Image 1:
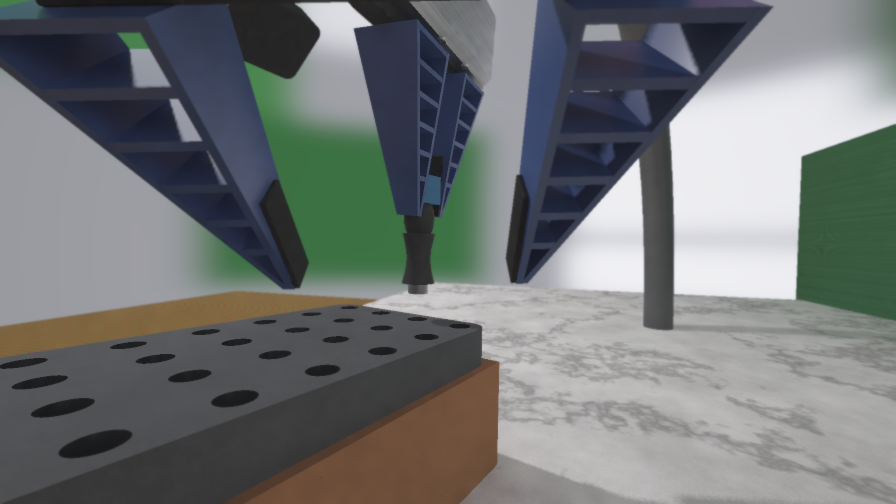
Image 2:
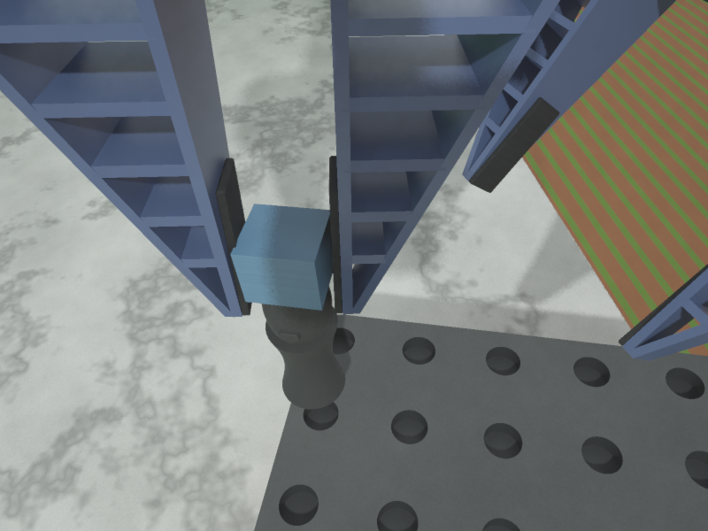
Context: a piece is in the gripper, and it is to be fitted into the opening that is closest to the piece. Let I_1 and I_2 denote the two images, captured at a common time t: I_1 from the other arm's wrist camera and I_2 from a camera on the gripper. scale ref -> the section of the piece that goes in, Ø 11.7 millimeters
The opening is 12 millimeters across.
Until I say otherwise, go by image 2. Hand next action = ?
It's lined up and straight, so slide it straight in.
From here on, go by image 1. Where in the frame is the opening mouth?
(417, 319)
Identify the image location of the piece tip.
(417, 293)
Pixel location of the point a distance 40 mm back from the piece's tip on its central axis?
(419, 225)
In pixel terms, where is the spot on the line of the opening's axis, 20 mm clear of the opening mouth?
(417, 285)
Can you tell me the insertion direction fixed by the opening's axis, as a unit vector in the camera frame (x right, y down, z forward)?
[-0.02, 1.00, 0.03]
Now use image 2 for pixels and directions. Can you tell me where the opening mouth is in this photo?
(320, 413)
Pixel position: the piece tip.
(315, 390)
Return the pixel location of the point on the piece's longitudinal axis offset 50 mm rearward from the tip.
(294, 286)
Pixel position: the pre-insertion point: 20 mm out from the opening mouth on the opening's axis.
(314, 382)
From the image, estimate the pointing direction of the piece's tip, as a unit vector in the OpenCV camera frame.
[0.06, 0.68, 0.73]
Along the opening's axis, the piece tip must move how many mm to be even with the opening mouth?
15.4 mm
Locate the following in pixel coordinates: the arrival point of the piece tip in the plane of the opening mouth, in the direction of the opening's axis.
(320, 413)
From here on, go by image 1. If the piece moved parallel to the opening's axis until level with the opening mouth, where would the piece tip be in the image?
(417, 319)
